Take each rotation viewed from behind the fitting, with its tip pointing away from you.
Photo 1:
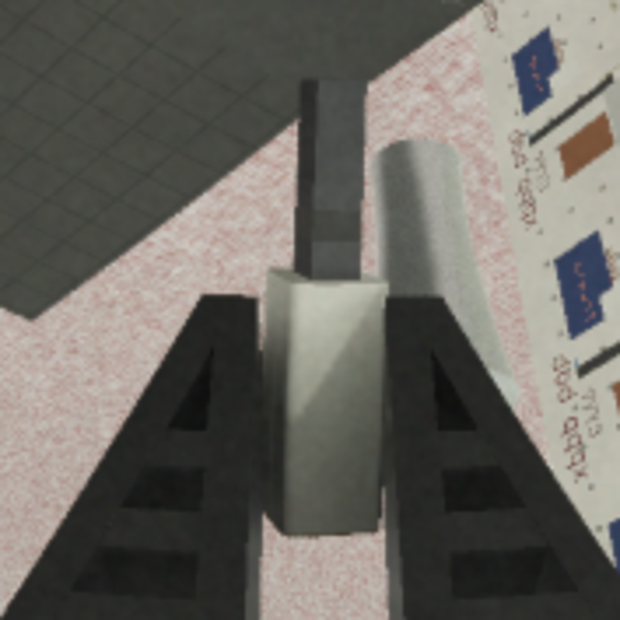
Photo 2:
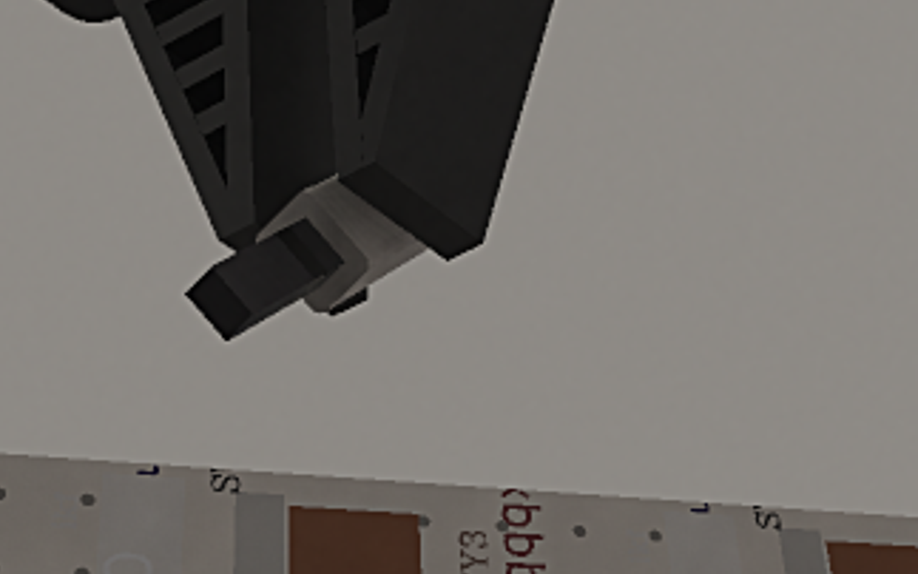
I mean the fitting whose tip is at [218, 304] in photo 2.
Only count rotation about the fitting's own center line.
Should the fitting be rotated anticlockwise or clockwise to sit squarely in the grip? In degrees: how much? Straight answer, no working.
16 deg anticlockwise

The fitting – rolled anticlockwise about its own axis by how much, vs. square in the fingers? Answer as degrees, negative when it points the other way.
-16
